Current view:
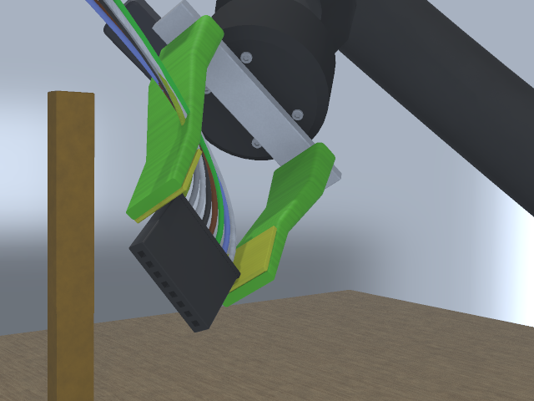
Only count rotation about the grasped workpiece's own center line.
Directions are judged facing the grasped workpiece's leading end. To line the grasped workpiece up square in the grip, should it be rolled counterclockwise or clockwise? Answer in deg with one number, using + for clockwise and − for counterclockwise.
-7
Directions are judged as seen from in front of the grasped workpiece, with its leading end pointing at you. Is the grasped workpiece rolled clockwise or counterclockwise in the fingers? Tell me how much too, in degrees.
7° clockwise
